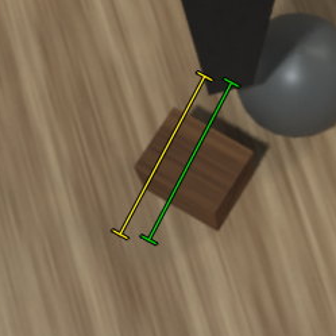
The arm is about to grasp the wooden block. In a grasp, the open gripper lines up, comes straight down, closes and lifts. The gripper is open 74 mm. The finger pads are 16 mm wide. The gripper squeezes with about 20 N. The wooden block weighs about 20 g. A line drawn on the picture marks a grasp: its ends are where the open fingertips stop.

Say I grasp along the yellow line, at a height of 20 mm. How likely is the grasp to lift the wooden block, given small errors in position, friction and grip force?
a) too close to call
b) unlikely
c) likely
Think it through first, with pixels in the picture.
Open fingertips: (120, 234) and (204, 76)
Way in: clear.
The fingers overlap it by 11 mm from their tips.
Width at the pads: 29 mm
Once gripped, the pads press on it head-on.
Weight: about 20 g
Center of mass: (196, 171), 14 mm horizontally from the middle of where it's gripped
The pads can hold that.
Answer: c
